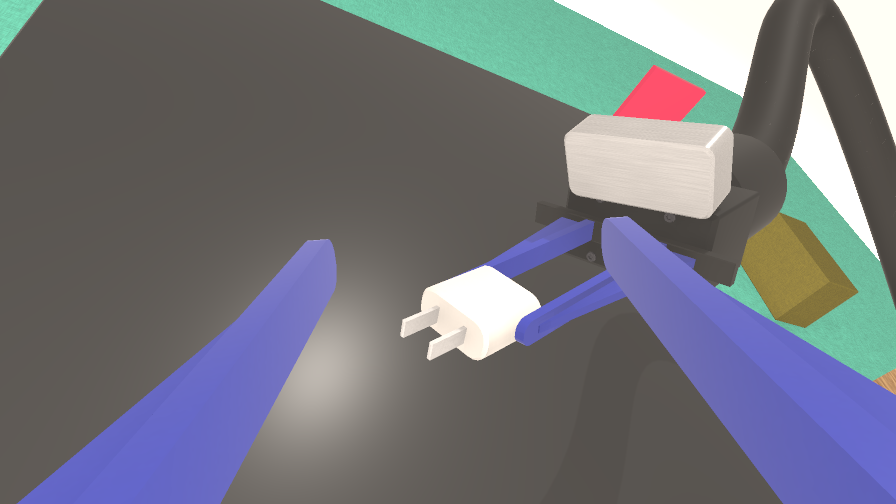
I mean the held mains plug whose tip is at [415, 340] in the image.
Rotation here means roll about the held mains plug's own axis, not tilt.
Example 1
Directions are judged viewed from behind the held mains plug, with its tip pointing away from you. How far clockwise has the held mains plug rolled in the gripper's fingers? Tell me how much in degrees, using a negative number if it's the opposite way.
-9

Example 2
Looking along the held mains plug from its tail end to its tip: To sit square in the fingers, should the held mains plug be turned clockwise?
Yes
